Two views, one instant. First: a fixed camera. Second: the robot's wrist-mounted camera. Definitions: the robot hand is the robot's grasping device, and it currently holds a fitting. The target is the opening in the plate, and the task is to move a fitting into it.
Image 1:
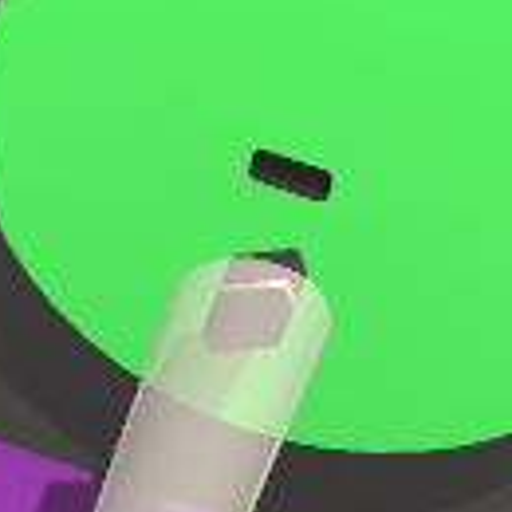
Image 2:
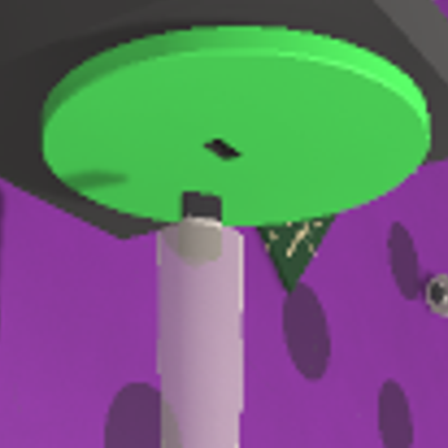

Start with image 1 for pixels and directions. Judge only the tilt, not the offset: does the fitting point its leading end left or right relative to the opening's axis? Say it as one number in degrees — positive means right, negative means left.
-1.0
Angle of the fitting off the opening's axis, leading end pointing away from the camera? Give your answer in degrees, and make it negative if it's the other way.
-0.6
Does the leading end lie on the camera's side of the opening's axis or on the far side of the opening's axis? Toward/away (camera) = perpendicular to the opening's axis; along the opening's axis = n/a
far side
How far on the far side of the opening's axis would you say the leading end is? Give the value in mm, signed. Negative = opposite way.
4
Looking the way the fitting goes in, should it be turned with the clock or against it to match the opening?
With it
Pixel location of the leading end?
[269, 264]
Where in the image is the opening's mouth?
[290, 175]
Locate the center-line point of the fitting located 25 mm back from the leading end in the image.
[191, 462]
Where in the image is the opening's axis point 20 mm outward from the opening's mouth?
[226, 325]
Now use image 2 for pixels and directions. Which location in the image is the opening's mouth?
[222, 149]
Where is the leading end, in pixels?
[200, 196]
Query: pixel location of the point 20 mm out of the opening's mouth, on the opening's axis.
[223, 275]
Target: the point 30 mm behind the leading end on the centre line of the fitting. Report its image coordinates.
[200, 392]
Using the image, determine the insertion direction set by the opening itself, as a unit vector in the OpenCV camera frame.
[0.00, -0.96, 0.29]
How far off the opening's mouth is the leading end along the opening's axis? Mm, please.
6 mm
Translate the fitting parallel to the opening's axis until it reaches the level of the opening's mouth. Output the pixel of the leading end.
[200, 158]
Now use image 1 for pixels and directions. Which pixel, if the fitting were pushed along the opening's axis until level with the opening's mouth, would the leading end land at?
[288, 218]
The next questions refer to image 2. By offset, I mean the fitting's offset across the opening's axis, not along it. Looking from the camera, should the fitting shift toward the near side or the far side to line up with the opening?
Near side
